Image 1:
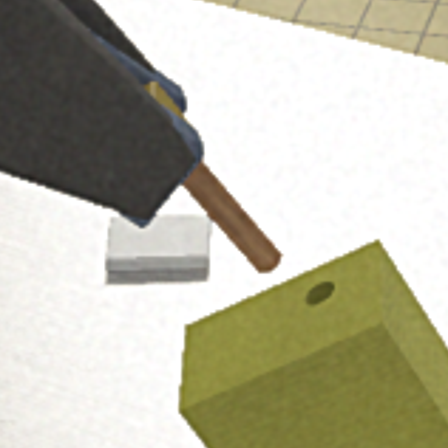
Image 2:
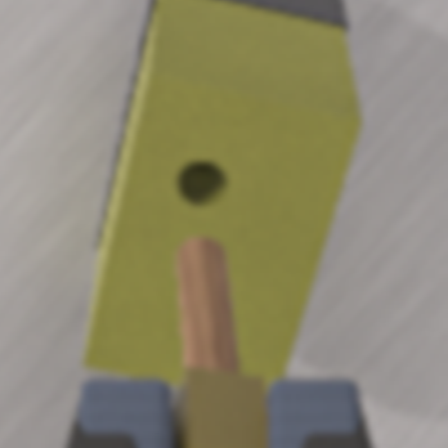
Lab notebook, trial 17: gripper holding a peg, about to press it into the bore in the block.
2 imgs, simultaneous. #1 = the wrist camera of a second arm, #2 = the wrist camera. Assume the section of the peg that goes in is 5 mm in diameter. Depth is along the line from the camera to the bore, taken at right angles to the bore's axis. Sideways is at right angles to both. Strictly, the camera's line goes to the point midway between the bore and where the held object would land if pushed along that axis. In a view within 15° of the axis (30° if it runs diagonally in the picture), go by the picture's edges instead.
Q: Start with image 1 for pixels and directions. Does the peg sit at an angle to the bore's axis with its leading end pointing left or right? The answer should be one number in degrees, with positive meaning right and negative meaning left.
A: 5
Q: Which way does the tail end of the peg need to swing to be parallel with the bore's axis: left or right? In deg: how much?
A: right, 5°
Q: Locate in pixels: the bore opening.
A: (319,293)
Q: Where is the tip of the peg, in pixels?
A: (271,264)
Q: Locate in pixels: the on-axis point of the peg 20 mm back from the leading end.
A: (196,177)
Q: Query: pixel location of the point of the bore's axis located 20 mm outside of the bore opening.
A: (255,198)
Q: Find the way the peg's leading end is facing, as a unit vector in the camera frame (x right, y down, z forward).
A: [0.52, 0.55, 0.65]
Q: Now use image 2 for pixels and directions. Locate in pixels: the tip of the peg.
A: (201,254)
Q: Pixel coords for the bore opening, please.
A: (202,183)
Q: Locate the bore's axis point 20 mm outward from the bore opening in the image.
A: (198,274)
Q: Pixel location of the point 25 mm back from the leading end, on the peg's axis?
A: (216,407)
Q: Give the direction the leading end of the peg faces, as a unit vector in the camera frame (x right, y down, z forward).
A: [-0.07, -0.64, 0.77]
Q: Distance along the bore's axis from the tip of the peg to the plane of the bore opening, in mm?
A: 9.0 mm
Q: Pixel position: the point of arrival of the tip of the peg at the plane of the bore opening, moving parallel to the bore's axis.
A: (202,215)
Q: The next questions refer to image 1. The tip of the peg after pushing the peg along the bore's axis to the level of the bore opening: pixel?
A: (299,305)
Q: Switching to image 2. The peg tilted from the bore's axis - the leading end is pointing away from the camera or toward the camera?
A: toward
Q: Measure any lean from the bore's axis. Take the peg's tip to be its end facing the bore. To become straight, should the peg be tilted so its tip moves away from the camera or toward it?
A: It should be tilted so its tip moves away from the camera.
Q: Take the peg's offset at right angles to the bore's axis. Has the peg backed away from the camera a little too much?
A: Yes
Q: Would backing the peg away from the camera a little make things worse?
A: Yes
